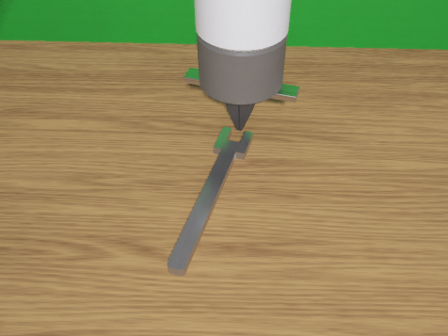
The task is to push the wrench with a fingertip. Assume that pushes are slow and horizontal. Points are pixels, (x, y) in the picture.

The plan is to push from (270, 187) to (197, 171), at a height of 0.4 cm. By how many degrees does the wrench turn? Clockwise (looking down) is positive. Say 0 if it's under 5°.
-19
